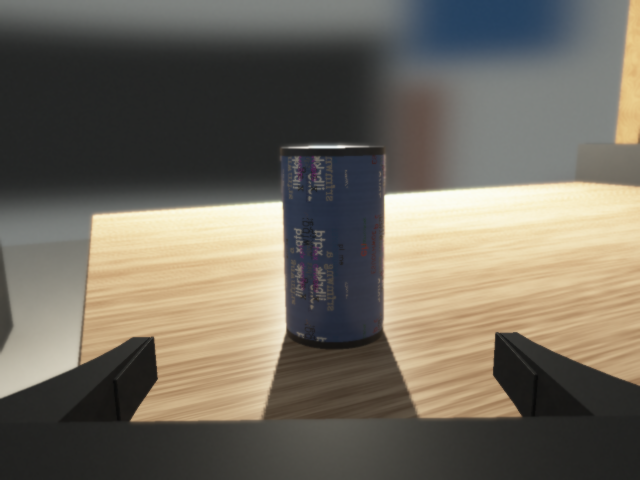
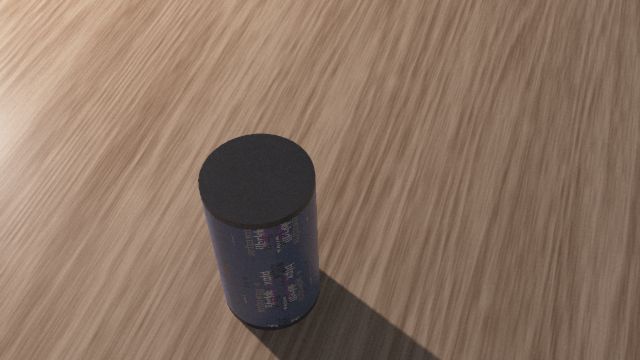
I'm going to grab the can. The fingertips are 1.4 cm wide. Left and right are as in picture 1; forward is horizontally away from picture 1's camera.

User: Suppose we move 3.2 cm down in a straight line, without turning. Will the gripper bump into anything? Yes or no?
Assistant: No
